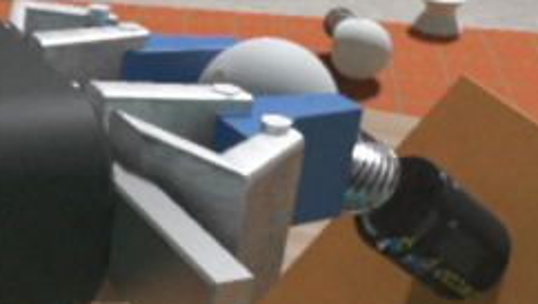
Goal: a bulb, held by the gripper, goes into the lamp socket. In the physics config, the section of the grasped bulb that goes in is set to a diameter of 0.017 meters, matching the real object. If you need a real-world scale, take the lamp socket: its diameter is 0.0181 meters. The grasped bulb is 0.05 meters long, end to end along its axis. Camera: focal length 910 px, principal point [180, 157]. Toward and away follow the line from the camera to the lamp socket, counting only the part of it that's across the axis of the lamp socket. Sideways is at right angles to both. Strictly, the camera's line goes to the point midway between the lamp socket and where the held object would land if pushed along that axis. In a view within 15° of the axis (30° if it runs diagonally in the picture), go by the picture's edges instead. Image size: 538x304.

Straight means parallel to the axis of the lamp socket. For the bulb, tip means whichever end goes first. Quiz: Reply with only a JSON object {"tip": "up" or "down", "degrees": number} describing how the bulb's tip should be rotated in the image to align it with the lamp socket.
{"tip": "down", "degrees": 3}

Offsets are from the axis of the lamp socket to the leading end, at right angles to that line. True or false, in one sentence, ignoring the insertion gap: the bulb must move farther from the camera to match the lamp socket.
False, it must not move farther from the camera.

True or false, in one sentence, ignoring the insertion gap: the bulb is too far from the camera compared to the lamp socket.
True, it is too far from the camera.

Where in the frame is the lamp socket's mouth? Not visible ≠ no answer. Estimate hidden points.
[398, 202]

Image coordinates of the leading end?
[368, 180]

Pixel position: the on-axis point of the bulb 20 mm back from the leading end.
[313, 143]

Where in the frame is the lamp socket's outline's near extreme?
[423, 222]

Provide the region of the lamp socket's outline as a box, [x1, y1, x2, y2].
[362, 165, 434, 239]

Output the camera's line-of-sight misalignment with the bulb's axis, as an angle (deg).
43 degrees

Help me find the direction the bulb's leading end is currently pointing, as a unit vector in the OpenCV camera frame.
[0.70, 0.40, 0.59]

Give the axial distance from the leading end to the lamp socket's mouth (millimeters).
7 mm

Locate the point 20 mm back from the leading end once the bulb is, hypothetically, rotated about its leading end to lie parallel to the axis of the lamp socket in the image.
[316, 139]

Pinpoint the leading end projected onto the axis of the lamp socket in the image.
[380, 188]

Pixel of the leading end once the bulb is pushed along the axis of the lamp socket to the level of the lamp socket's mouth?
[386, 194]
